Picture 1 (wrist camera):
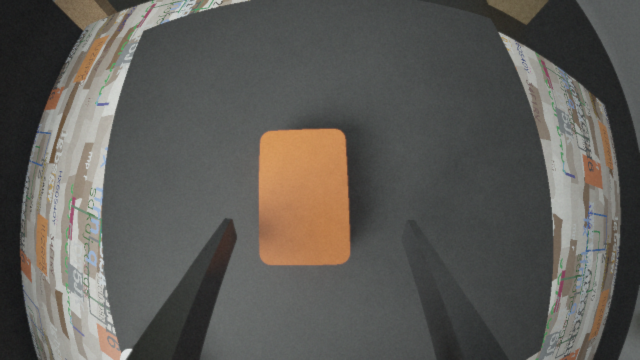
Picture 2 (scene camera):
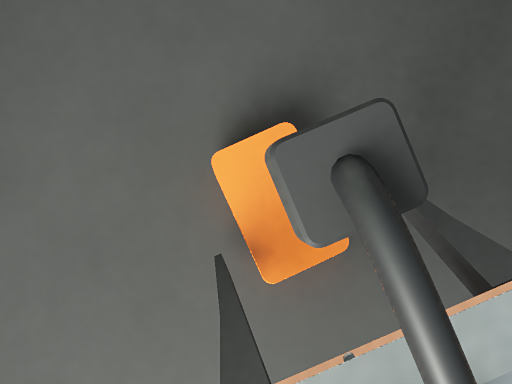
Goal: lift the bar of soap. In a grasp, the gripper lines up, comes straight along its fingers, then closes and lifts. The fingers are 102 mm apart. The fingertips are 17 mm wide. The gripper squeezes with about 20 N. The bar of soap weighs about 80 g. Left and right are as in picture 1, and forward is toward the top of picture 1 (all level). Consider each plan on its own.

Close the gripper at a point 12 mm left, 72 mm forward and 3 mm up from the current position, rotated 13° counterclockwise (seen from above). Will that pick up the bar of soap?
No.

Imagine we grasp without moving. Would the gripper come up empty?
No

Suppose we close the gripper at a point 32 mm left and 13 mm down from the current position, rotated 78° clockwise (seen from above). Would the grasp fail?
Yes

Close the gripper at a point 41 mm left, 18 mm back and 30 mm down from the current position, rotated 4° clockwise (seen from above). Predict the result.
A finger hits the table on the way in.

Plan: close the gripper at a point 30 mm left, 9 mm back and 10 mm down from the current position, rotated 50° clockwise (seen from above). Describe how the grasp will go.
It slips out as the fingers close.

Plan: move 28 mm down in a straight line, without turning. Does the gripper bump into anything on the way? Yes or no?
Yes

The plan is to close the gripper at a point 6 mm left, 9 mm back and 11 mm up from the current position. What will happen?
The fingers miss it, and close on air.

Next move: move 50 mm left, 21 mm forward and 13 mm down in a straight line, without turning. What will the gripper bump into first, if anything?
The bar of soap

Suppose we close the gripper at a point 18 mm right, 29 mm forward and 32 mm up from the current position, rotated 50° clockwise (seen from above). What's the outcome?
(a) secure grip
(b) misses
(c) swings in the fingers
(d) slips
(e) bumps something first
b

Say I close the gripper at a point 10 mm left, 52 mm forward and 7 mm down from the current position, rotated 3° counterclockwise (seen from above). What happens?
It's held firmly, and lifts cleanly.
